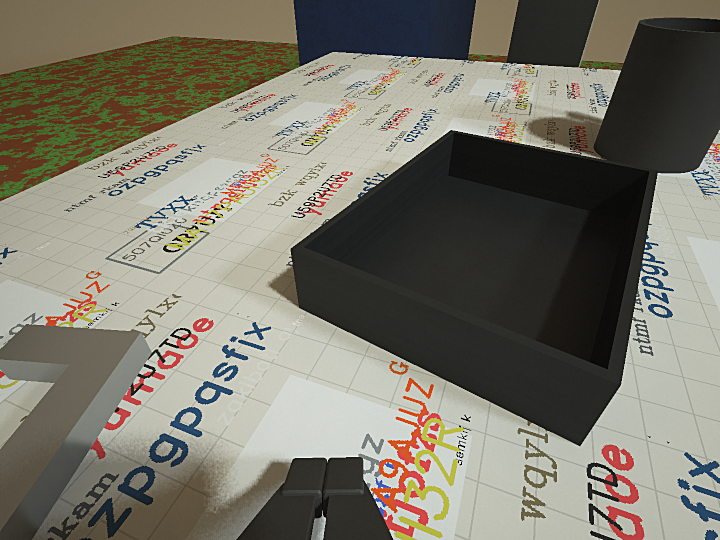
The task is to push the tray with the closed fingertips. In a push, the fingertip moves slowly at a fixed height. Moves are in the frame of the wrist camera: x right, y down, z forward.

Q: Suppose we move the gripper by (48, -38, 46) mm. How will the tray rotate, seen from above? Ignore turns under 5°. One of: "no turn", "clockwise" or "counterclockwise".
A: no turn

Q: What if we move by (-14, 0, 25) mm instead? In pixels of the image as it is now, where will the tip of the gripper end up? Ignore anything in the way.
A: (292, 432)

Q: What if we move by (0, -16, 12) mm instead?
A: (331, 398)

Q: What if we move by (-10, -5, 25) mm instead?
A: (304, 417)

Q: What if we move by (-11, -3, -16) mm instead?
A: (277, 489)
